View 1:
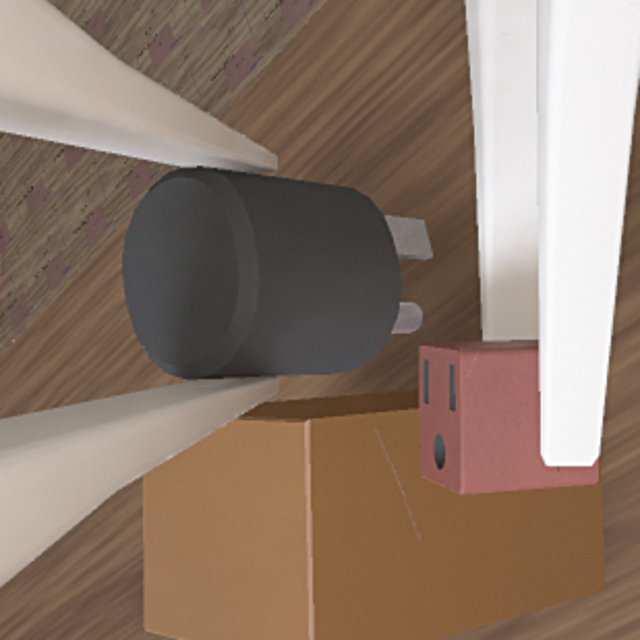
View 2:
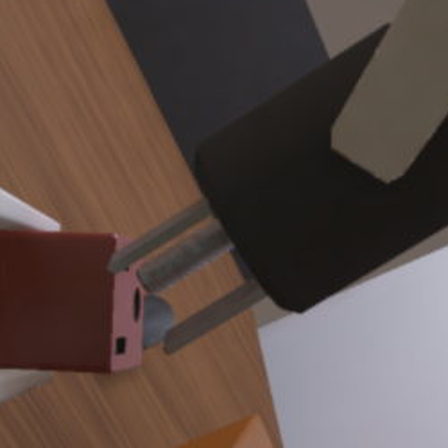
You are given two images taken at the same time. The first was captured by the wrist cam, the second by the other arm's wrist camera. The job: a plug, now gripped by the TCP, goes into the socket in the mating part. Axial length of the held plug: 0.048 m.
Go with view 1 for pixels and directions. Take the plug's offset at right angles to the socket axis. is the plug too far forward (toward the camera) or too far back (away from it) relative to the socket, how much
too far forward, 3 mm

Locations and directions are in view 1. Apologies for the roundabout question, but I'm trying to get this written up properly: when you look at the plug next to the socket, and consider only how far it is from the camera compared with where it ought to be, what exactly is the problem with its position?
It's too close to the camera

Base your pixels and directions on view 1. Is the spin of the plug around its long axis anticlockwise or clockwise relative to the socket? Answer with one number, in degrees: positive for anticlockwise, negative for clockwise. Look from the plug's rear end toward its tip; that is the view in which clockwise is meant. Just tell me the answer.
19

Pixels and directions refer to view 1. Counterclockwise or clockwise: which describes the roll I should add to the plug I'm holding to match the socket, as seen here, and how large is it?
Clockwise, 19°.

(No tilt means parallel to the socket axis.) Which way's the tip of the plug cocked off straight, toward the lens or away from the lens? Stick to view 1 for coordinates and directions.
Away

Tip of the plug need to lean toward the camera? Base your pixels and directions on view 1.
Yes
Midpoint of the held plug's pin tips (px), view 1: [404, 282]
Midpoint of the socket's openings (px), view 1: [439, 415]
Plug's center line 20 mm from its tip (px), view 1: [321, 278]
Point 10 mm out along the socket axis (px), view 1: [381, 418]
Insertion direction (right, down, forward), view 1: [0.94, 0.00, 0.35]
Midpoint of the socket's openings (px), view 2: [129, 304]
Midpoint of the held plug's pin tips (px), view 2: [141, 294]
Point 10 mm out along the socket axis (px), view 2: [192, 306]
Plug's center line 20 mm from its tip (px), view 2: [267, 216]
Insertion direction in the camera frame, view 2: [-0.99, -0.04, 0.14]
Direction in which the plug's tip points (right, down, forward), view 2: [-0.84, 0.52, 0.15]
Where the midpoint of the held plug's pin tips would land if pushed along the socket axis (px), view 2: [96, 293]
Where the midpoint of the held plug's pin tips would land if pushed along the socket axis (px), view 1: [440, 282]

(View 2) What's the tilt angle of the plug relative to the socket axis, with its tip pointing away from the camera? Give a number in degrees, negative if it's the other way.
3

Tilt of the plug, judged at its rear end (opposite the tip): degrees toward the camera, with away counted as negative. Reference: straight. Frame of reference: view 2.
3°
